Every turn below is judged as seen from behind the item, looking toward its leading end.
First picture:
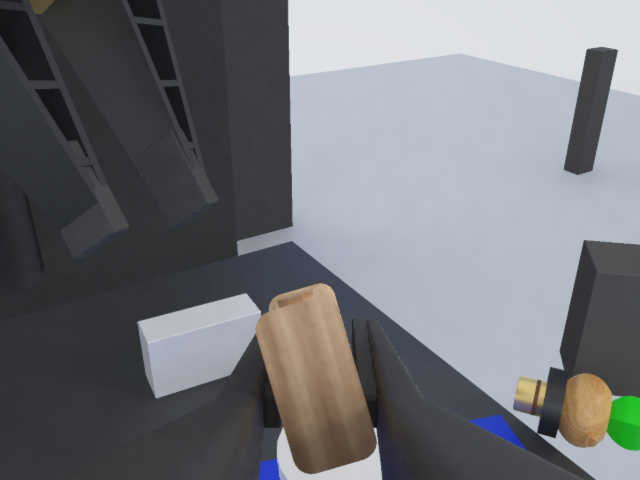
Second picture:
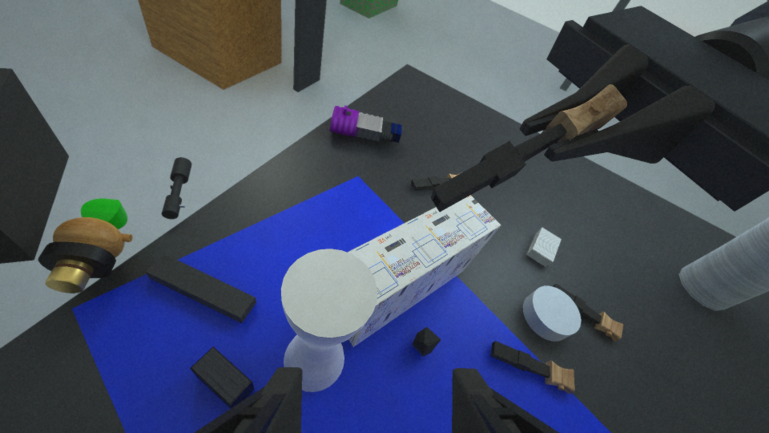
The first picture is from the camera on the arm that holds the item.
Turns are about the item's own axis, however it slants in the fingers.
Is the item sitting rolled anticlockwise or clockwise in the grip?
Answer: anticlockwise
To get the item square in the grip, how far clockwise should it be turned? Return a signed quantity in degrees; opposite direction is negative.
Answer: 16
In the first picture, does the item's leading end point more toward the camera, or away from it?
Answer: away
